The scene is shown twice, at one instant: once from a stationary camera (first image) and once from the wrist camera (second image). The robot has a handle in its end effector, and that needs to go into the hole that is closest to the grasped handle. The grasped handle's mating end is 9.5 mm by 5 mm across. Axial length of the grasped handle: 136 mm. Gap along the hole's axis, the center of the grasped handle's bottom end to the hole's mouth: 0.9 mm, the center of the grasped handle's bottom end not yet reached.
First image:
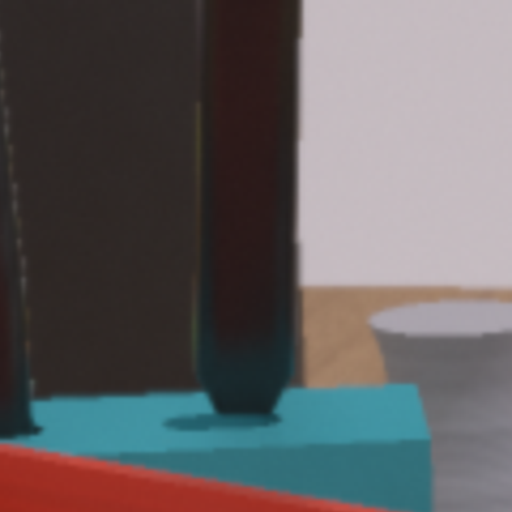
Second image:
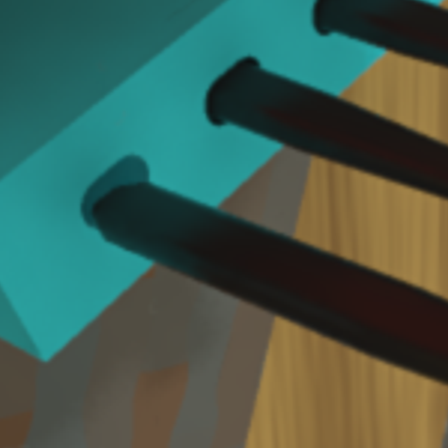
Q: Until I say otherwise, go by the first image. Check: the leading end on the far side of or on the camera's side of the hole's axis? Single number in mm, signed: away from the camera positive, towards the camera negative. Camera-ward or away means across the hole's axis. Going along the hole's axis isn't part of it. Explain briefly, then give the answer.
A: The first image: leading end at [243, 410], hole at [223, 421]
The second image: leading end at [110, 204], hole at [116, 191]
Let g be the gap along the axis, d the offset away from the first image's camera, and s the offset to the right in the first image
s ≈ 2.0 mm
In the first image it looks 0.9 mm out along the axis: 0.98 g + 0.21 d = 0.9
In the second image it looks 1.7 mm across the axis (down is positive): 0.56 d + 0.83 s = 1.7
Solving: g = 0.9 mm, d = 0.1 mm
Answer: 0.1

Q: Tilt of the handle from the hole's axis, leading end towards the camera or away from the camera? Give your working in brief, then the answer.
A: If it were straight, the handle would be seen about 78° from end-on
It's seen about 70° from end-on
Its back end leans 78 - 70 = 8° towards the camera, so its leading end points away from the camera
Answer: Away

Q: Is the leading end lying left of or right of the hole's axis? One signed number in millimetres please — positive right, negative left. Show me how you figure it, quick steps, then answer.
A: Leading end at [243, 410], hole at [223, 421]
Gap along the axis ≈ 0.9 mm
Pushed straight in, it lands at [244, 420]
Its miss has a component of 21.2 px right
Scale that way ≈ 10.6 px/mm
Offset = 21.2 / 10.6 = 2.0 mm
Answer: 2.0

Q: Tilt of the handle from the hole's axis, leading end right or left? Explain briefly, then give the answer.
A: Leading end at [243, 410]
30 mm back along its center line: [248, 104]
If it were straight, that would be at [228, 95]
The difference has a component of 19.4 px right
At about 10.83 px/mm, that's 19.4 / 10.83 = 1.8 mm
Its back end leans asin(1.8 / 30) = 3° that way, so its leading end points left
Answer: Left

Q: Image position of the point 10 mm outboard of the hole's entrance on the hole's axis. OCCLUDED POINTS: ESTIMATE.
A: [218, 317]

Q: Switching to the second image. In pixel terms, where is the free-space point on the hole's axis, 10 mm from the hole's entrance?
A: [174, 217]

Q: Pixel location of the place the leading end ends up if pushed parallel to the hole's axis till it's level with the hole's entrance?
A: [104, 201]

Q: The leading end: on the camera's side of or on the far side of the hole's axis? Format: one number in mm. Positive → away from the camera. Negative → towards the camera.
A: -1.1

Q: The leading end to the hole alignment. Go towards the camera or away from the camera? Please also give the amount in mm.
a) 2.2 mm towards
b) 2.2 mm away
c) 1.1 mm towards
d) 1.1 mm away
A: d
